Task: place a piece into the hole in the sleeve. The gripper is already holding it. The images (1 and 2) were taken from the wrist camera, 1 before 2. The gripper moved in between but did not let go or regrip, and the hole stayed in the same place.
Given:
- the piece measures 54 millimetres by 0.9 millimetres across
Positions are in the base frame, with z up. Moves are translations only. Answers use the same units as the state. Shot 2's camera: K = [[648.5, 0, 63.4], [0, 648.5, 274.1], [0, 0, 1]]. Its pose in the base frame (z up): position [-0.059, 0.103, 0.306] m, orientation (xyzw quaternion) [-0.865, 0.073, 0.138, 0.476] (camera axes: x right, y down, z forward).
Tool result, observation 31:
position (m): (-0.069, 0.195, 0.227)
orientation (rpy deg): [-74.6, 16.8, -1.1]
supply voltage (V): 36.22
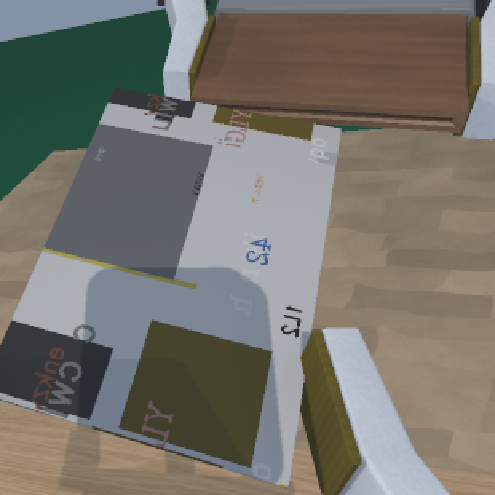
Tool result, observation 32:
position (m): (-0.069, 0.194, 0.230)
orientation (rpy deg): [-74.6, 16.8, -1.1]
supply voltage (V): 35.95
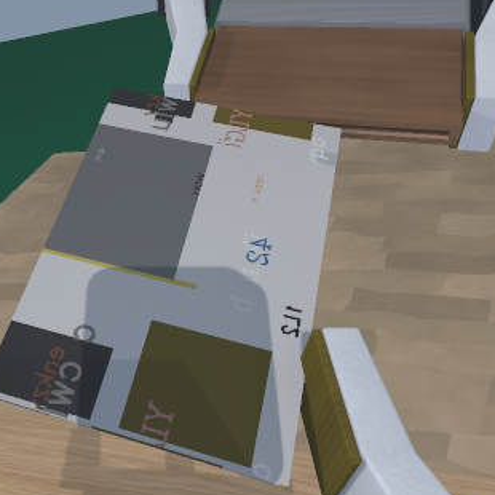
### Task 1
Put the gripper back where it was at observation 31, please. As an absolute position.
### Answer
(-0.069, 0.195, 0.227)
